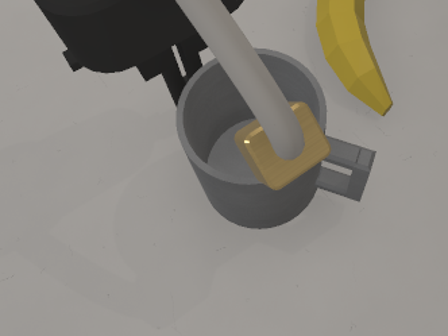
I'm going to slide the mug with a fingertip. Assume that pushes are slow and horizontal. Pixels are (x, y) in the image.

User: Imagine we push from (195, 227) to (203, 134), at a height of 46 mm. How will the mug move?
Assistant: It slides, and turns clockwise by about 40° (seen from above).
